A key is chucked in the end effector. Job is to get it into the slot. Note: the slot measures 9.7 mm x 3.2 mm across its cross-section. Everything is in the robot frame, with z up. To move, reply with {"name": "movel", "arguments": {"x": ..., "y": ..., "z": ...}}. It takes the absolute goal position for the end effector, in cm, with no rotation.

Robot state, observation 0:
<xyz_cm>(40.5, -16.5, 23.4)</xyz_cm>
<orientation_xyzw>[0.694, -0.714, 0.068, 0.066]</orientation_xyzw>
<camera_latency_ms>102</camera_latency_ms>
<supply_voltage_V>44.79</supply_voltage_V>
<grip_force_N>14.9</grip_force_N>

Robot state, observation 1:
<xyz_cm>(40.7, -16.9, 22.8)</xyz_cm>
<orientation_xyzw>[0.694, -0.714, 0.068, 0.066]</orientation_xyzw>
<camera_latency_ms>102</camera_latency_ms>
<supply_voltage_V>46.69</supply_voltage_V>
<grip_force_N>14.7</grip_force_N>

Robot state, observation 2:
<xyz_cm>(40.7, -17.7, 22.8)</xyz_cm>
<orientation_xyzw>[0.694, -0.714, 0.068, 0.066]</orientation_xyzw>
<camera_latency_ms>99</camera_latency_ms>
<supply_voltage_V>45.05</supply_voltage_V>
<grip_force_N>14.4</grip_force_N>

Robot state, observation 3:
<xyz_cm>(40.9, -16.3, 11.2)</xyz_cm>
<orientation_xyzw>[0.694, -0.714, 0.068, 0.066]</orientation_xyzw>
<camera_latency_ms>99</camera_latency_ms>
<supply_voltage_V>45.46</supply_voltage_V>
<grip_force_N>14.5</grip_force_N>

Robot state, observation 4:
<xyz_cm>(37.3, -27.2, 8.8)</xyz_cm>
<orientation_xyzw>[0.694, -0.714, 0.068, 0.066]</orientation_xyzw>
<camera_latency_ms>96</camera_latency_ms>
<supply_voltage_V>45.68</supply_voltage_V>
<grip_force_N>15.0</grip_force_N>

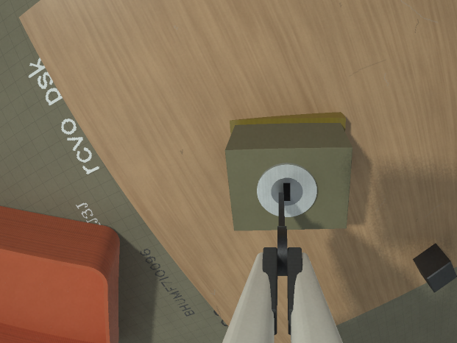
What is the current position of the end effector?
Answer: (37.3, -27.2, 8.8)
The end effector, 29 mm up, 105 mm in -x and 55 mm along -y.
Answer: {"name": "movel", "arguments": {"x": 26.8, "y": -32.7, "z": 11.7}}
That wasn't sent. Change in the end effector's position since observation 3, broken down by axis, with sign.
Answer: (-3.6, -10.9, -2.4)
